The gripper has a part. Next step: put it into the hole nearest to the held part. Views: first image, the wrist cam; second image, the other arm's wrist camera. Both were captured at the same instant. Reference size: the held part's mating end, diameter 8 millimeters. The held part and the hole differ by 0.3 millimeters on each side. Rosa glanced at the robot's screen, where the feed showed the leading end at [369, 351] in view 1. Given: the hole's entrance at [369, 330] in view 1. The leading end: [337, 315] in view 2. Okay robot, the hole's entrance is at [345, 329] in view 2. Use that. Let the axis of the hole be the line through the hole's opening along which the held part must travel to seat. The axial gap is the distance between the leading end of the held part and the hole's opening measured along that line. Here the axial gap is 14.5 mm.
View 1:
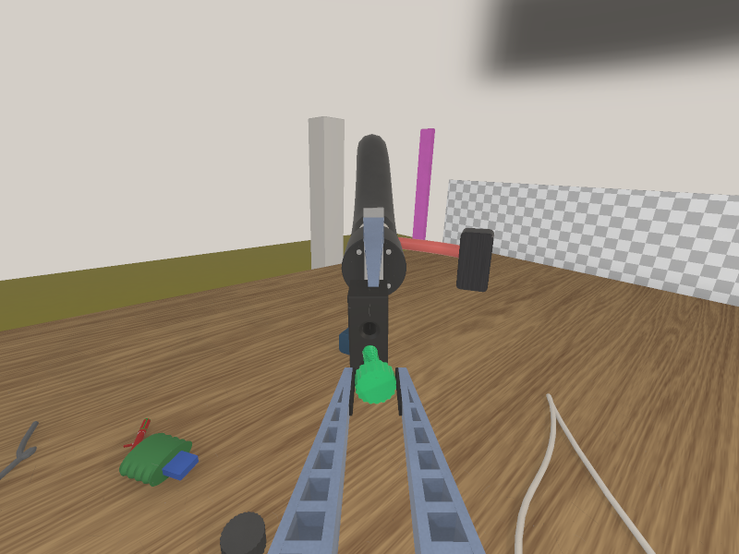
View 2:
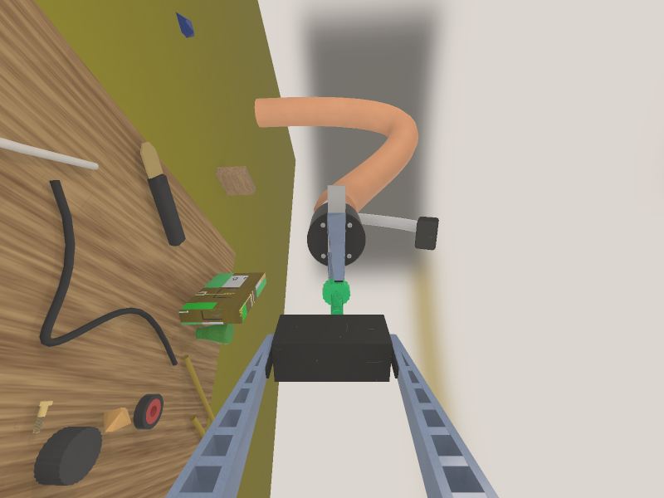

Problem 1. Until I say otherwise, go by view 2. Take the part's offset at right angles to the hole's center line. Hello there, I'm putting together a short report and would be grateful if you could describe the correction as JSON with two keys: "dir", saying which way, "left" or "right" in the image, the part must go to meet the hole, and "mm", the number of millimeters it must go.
{"dir": "right", "mm": 4.6}
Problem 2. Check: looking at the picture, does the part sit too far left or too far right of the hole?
Too far left
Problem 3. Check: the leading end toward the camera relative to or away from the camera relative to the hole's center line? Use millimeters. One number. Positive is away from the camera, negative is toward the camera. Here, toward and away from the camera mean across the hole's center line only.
-0.5
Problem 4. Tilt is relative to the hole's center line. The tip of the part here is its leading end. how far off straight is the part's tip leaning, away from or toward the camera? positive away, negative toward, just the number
+7°
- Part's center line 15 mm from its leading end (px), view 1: [372, 368]
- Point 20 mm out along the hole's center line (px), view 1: [369, 349]
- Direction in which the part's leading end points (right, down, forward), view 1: [-0.10, -0.36, 0.93]
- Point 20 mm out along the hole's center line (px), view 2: [344, 311]
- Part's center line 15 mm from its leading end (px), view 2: [336, 300]
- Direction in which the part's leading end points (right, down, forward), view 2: [0.01, 0.45, -0.90]
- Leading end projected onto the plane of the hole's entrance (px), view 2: [337, 329]
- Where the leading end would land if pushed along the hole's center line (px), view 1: [370, 337]
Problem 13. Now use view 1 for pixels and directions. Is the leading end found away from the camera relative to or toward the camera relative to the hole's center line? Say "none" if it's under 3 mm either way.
Away
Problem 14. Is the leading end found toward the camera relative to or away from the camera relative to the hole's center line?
Away
